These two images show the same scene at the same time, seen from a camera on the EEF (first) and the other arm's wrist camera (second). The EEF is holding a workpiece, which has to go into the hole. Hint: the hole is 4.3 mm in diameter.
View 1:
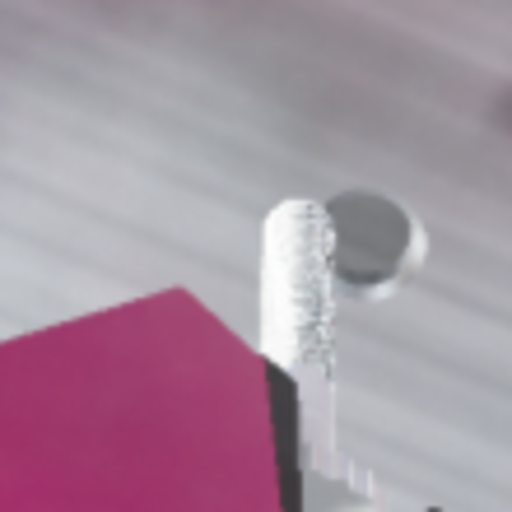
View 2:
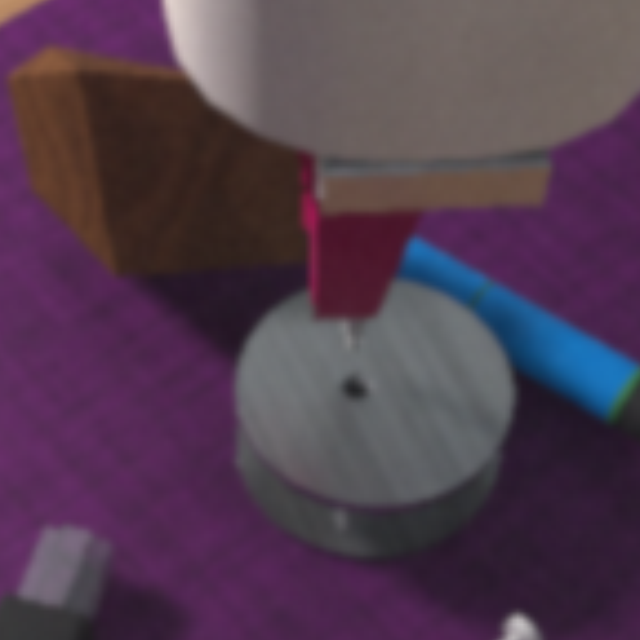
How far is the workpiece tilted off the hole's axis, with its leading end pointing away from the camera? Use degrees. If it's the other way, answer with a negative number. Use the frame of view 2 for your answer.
6

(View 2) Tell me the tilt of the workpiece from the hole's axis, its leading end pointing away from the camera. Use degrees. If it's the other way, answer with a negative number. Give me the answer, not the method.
6

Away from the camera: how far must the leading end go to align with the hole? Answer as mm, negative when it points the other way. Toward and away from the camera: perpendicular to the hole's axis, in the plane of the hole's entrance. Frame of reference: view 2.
-4

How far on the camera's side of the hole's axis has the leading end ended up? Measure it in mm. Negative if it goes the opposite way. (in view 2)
-4

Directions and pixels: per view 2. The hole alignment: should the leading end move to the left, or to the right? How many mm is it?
1 mm right

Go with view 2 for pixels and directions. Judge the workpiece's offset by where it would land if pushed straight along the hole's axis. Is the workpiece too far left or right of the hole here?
left

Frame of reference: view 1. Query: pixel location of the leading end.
[299, 229]

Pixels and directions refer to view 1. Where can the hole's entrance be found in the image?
[366, 244]

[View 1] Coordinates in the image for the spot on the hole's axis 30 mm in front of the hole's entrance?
[387, 496]

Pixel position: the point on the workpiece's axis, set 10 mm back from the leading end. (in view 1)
[298, 340]

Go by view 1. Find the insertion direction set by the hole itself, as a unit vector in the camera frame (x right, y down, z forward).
[0.00, -0.29, 0.96]

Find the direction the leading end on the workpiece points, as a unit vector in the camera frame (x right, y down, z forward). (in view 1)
[0.01, -0.43, 0.90]

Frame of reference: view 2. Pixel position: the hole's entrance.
[356, 386]

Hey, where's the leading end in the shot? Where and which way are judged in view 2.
[356, 344]

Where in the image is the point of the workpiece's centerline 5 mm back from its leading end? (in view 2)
[354, 329]

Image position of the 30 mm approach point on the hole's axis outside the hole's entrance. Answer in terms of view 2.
[366, 277]

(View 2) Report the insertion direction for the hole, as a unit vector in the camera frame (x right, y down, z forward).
[0.02, 0.50, 0.86]

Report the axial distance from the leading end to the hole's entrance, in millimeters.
6

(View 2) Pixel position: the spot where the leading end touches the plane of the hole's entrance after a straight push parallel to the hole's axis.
[354, 366]

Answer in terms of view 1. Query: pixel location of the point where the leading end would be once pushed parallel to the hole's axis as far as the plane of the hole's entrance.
[297, 183]

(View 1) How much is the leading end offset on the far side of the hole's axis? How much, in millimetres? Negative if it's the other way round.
-3

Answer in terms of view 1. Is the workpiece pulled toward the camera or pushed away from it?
pulled
